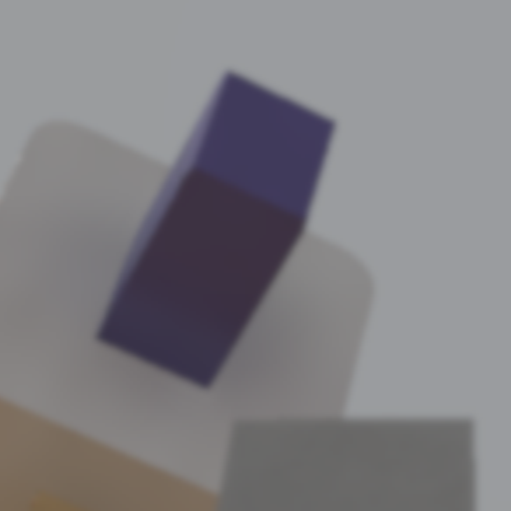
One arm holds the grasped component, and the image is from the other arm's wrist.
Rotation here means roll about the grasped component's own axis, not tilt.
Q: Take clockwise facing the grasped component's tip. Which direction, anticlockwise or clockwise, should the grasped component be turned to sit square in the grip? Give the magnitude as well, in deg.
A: 17° clockwise
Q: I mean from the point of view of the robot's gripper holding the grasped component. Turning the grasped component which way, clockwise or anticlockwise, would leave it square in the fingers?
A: anticlockwise
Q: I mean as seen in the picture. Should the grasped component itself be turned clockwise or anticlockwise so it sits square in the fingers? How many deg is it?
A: 17° clockwise
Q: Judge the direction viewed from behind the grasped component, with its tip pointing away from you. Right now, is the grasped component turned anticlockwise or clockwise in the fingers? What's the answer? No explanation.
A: clockwise
